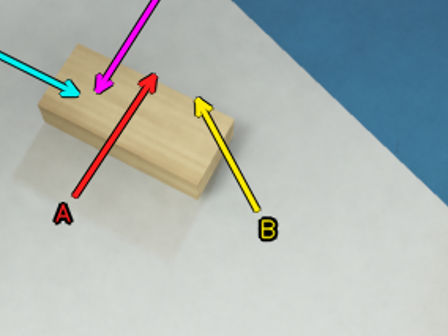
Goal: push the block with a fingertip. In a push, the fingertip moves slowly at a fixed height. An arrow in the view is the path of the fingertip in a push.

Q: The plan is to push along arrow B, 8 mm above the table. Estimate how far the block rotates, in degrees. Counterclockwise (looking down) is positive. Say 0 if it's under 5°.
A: 31
